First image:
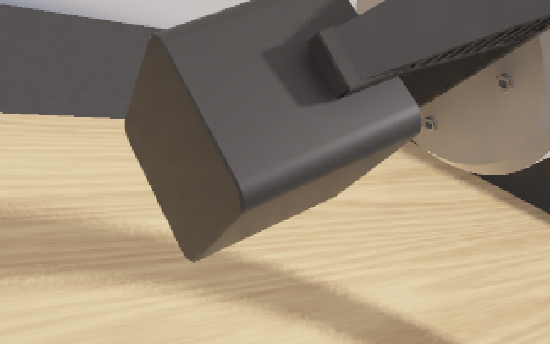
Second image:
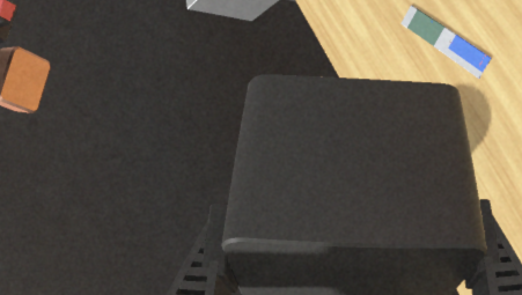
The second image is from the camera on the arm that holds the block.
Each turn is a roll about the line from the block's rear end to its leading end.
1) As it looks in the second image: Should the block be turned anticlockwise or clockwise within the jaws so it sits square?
anticlockwise
